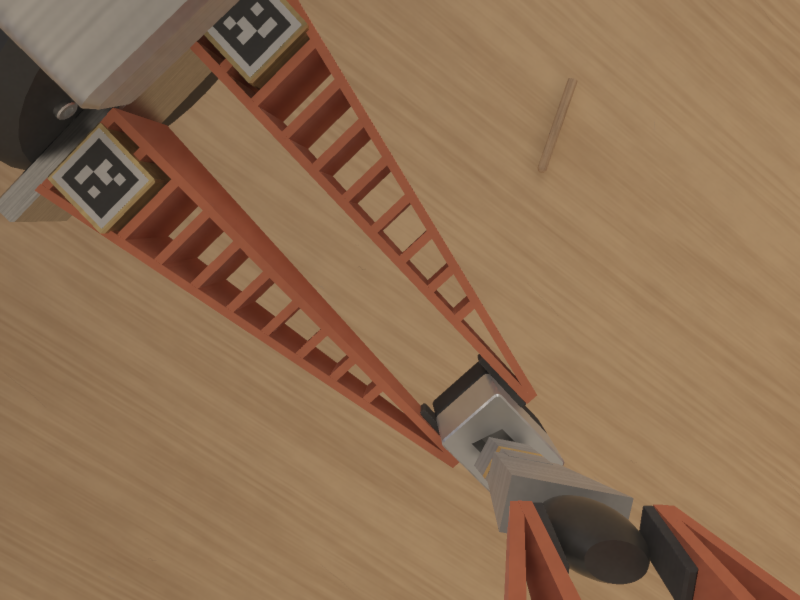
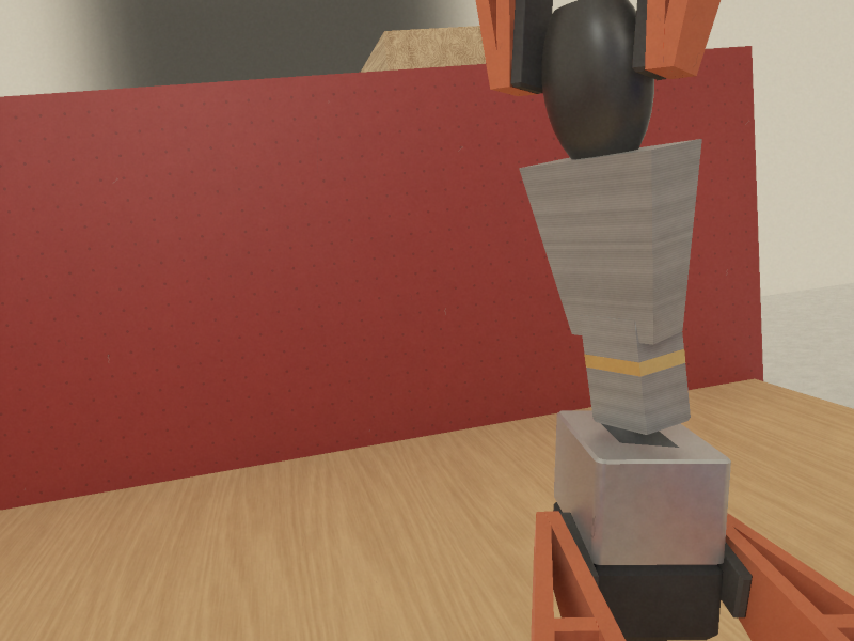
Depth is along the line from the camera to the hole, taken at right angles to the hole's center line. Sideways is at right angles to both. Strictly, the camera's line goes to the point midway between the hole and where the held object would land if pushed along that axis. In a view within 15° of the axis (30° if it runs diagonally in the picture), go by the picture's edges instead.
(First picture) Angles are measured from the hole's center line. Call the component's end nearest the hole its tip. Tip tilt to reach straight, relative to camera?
8° toward the camera.
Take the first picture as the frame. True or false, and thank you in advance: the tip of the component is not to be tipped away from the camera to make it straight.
True
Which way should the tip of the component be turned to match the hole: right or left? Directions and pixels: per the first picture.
Right
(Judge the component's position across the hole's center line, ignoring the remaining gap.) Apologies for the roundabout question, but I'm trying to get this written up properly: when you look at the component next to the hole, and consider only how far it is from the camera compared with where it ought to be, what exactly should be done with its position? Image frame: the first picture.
Move it farther from the camera
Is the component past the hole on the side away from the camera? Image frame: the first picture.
No
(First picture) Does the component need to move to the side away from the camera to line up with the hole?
Yes
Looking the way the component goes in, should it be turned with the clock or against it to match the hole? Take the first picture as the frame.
With it
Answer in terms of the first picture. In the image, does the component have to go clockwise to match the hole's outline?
Yes.
